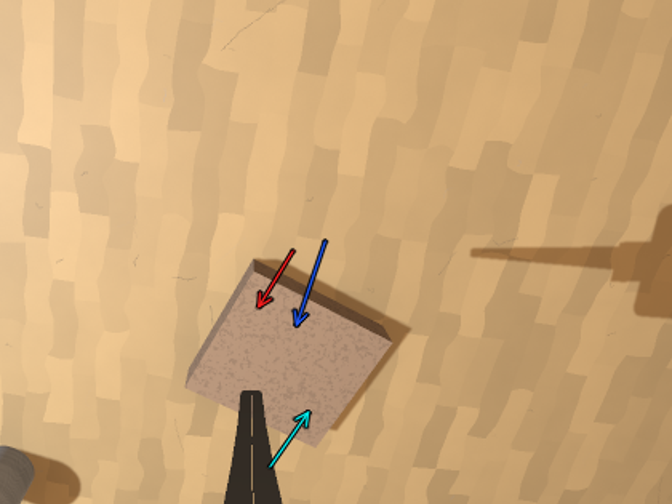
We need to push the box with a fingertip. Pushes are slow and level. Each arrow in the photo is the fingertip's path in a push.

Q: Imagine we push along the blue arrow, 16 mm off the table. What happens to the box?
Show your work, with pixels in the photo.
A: The push goes from (325, 241) to (296, 324).
In the photo, it goes mostly down.
The center of mass is at (285, 356).
The push's line passes through the center of mass.
Pushing down, through the center of mass, slides it with almost no turn.
Answer: It slides along with almost no turn.
